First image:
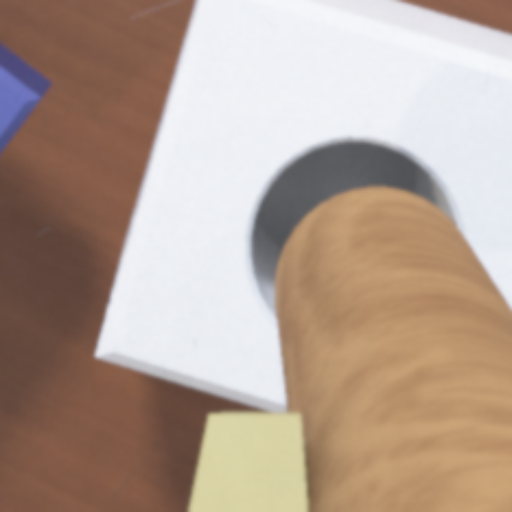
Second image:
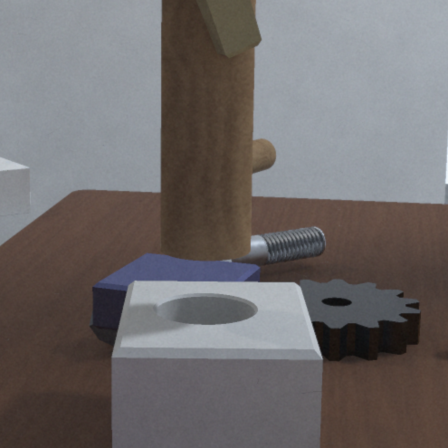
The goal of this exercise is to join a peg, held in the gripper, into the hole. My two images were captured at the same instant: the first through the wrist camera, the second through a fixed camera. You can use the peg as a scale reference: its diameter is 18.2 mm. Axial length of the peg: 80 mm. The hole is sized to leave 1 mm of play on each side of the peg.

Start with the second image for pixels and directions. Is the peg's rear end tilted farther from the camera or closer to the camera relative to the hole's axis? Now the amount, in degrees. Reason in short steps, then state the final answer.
Tip at (205, 249)
30 mm back along its center line: (207, 100)
If it were straight, that would be at (207, 100)
The difference has a component of 0.0 px closer to the camera
At about 0.6 px/mm, that's 0.0 / 0.6 = 0.0 mm
Its rear end leans asin(0.0 / 30) = 0° that way
So: 0 deg
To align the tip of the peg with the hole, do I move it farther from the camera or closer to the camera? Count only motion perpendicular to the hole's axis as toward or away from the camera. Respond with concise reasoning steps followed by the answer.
The second image: tip at (205, 249), hole at (205, 308)
The first image: tip at (378, 294), hole at (355, 250)
Let g be the gap along the axis, d the offset away from the second image's camera, and s the offset to the right in the second image
s ≈ -0.1 mm
In the second image it looks 11.8 mm out along the axis: 0.95 g + 0.3 d = 11.8
In the first image it looks 0.6 mm across the axis (right is positive): -0.81 d + 0.59 s = 0.6
Solving: g = 12.7 mm, d = -0.8 mm
So: farther
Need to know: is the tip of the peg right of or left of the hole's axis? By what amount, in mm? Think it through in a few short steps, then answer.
Tip at (205, 249), hole at (205, 308)
Gap along the axis ≈ 12.6 mm
Pushed straight in, it lands at (204, 309)
Its miss has a component of 0.7 px left
Scale that way ≈ 4.91 px/mm
Offset = 0.7 / 4.91 = 0.1 mm
So: 0.1 mm left
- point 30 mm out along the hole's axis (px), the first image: (393, 359)
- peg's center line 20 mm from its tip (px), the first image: (408, 377)
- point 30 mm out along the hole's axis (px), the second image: (207, 163)
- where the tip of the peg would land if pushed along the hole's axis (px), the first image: (363, 254)
